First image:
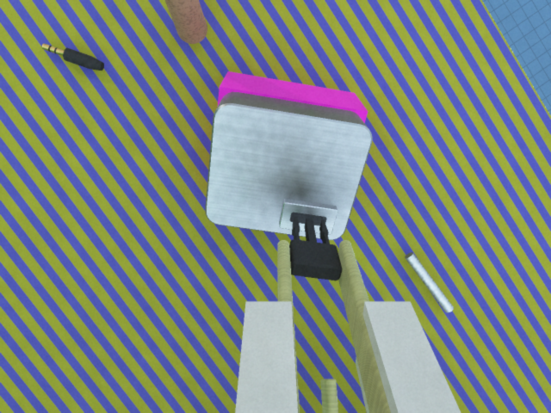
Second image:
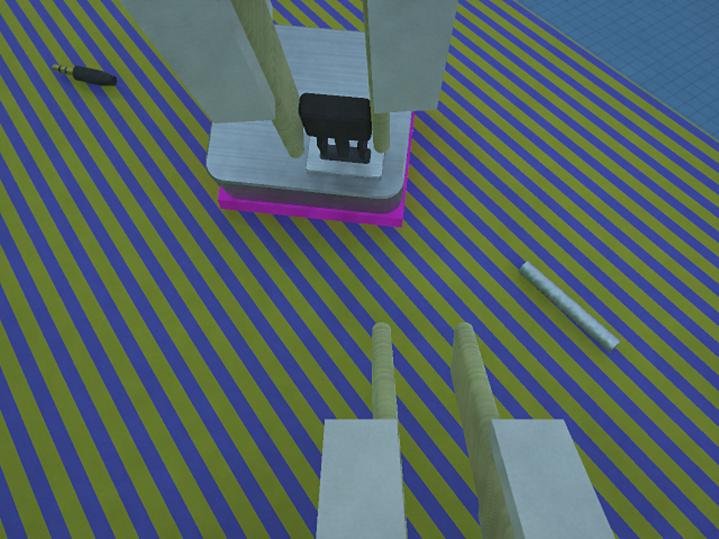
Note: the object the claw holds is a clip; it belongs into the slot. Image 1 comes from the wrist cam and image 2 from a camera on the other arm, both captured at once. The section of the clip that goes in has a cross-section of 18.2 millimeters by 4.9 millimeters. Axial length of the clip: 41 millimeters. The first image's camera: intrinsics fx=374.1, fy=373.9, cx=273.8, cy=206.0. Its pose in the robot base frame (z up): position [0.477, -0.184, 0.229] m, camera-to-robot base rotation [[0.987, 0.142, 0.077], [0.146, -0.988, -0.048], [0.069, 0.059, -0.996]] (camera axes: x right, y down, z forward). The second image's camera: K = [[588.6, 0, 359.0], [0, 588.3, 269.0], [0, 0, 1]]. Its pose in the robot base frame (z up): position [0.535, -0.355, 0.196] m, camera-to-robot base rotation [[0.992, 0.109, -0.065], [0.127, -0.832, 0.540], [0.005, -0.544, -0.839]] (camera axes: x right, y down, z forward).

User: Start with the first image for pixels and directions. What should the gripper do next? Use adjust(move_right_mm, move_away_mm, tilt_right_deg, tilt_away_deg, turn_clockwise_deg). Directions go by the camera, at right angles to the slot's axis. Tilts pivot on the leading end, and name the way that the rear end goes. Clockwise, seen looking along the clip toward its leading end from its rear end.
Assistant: adjust(0.2, -0.1, 0, 0, 0)

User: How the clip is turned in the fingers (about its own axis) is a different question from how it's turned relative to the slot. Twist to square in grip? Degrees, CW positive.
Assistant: -9°

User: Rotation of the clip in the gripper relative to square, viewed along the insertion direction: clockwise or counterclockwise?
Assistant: Clockwise

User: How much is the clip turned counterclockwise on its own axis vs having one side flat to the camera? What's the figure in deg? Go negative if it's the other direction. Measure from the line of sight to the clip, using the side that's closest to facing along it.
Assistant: -19

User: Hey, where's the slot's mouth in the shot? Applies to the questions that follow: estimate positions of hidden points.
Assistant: (308, 219)

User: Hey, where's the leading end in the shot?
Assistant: (308, 222)

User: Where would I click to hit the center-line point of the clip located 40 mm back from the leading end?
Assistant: (315, 270)

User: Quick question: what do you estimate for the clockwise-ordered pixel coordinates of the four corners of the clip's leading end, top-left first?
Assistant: (294, 216), (324, 220), (322, 228), (292, 224)

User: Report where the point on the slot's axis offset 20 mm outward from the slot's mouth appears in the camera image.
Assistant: (311, 240)

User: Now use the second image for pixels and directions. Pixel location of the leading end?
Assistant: (344, 151)

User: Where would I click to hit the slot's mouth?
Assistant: (345, 153)

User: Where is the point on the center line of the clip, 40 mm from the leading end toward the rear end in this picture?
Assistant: (334, 108)

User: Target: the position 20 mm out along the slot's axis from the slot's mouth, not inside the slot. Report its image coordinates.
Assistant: (341, 134)

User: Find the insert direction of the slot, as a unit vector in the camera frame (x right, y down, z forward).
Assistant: [0.05, 0.13, 0.99]

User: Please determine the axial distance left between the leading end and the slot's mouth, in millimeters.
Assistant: 3 mm

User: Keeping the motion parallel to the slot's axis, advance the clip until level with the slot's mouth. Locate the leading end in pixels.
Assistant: (345, 154)

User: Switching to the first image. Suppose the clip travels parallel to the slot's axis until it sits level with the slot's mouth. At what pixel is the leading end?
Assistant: (308, 219)
